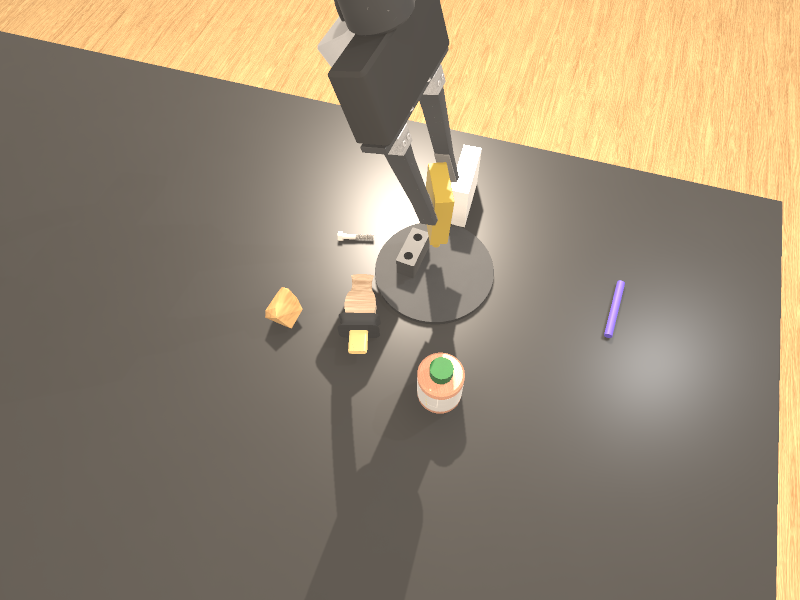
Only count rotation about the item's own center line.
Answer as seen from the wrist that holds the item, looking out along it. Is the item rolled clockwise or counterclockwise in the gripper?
Counterclockwise
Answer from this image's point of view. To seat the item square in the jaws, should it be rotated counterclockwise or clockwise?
Clockwise
